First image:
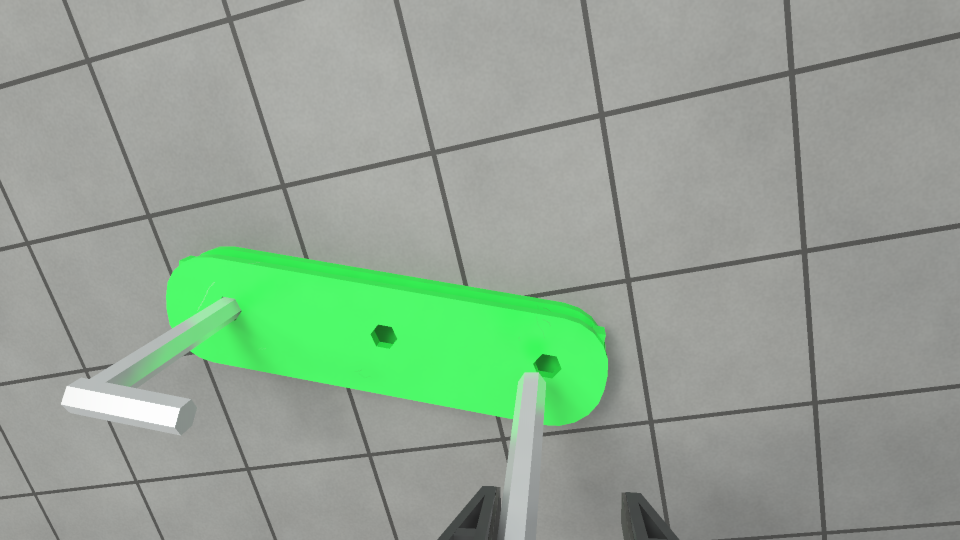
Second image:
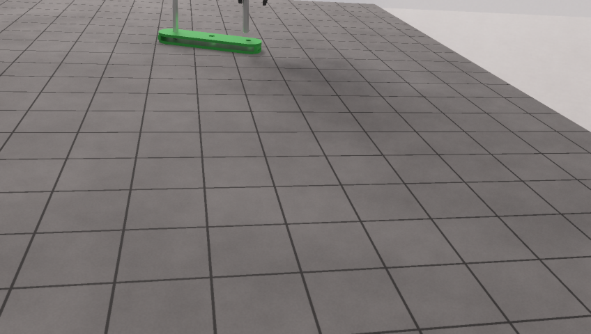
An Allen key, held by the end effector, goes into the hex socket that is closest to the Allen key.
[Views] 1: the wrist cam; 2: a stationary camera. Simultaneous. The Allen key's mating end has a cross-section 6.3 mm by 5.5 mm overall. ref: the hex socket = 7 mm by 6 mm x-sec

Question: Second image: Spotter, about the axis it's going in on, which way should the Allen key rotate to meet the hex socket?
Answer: Clockwise
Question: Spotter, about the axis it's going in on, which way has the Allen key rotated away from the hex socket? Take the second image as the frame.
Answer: Counterclockwise
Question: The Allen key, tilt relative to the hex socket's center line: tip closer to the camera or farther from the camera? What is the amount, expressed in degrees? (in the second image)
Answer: 10 degrees farther
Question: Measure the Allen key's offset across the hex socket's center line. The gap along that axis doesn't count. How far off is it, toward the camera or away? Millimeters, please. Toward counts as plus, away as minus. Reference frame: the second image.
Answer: -1 mm
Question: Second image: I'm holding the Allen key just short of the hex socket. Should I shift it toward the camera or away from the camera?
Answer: I should shift it toward the camera.
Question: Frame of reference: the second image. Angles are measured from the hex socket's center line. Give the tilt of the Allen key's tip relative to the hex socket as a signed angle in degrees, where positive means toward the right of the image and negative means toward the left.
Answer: +2°
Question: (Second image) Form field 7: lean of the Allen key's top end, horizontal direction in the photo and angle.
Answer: Left, 2°
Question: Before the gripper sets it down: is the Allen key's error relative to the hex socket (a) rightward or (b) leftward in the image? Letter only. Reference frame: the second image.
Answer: b
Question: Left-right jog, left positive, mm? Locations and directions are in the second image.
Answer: -3 mm
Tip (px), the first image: (532, 381)
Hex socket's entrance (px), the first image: (547, 366)
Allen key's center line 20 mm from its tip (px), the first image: (525, 445)
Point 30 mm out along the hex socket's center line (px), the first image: (543, 439)
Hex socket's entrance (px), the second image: (248, 40)
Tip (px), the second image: (245, 32)
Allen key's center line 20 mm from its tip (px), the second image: (245, 13)
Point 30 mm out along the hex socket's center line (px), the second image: (249, 11)
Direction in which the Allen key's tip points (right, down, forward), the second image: [-0.06, 0.80, 0.59]
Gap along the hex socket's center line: 8 mm
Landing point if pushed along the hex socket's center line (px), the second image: (245, 40)
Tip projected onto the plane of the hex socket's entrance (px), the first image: (533, 364)
